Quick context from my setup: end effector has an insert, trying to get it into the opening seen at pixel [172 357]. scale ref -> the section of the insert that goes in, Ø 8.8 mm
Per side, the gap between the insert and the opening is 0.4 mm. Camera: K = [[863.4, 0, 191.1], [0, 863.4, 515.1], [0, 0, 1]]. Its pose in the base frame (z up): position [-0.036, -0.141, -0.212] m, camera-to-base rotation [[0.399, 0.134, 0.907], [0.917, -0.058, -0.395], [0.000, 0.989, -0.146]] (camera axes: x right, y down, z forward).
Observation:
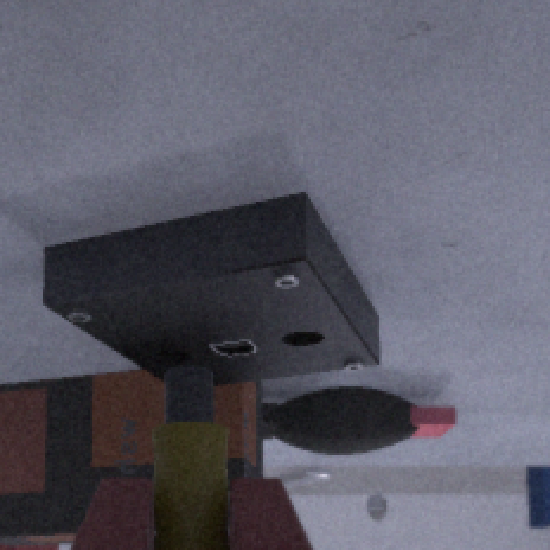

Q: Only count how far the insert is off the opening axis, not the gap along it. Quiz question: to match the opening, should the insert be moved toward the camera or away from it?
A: Away from it
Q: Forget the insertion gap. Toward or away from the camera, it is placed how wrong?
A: Too much toward the camera
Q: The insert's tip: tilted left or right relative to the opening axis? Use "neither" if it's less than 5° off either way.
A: neither
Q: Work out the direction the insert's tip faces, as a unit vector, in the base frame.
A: [-0.02, -0.01, -1.00]
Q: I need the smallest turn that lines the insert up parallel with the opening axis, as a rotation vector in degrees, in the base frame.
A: [0, -1, 0]
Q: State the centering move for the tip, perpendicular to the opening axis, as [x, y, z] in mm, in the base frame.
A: [47.7, -25.5, 0.0]
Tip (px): (189, 373)
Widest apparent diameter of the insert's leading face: 47 px
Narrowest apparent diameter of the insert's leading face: 14 px
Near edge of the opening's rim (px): (171, 351)
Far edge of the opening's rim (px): (172, 364)
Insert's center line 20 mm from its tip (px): (190, 483)
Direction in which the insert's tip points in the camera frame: [-0.01, -0.99, 0.13]
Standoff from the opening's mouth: 21.1 mm
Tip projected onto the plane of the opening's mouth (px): (189, 260)
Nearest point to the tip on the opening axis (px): (171, 442)
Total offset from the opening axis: 54.1 mm
